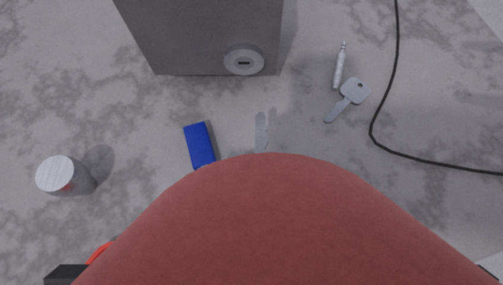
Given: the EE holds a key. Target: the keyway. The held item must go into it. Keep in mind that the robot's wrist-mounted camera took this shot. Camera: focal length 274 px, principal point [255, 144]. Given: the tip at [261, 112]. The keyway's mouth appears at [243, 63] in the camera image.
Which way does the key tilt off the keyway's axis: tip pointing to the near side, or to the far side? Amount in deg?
Far side, 4 degrees
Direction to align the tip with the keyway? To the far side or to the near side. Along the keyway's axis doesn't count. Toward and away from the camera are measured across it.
Far side
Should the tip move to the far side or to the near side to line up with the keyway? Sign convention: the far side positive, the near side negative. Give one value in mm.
2.9
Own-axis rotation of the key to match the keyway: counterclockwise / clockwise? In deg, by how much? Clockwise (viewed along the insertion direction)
Hard to tell from this view: somewhere between 9 degrees clockwise and 23 degrees counterclockwise. A closer look or another angle would help.
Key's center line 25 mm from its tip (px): [261, 151]
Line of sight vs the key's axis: 57 degrees
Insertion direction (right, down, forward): [0.00, -0.93, 0.37]
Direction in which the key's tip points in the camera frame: [0.00, -0.90, 0.44]
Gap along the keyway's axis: 37.9 mm
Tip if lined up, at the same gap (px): [242, 114]
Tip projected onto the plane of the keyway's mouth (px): [261, 60]
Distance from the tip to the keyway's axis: 11.5 mm
